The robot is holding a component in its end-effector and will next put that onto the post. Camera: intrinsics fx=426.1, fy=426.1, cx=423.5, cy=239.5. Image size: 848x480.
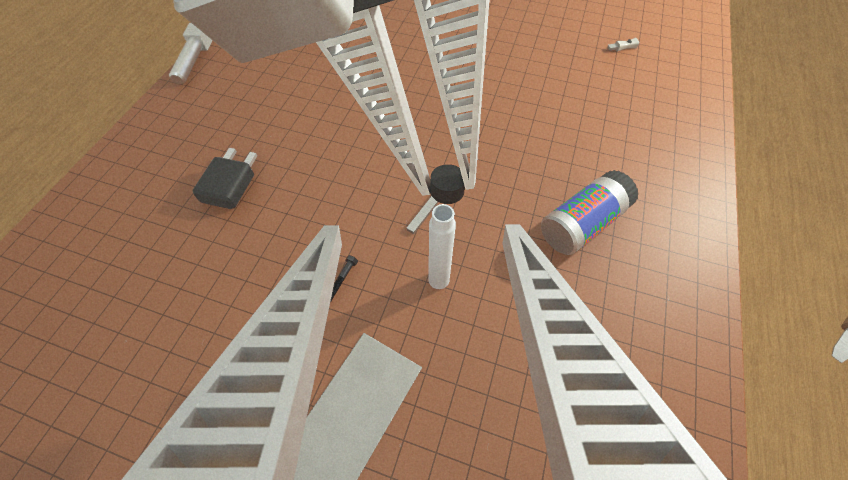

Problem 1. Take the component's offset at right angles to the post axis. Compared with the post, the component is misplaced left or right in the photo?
Right

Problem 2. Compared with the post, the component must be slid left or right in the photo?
Left

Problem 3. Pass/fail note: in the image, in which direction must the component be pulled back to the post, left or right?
Left
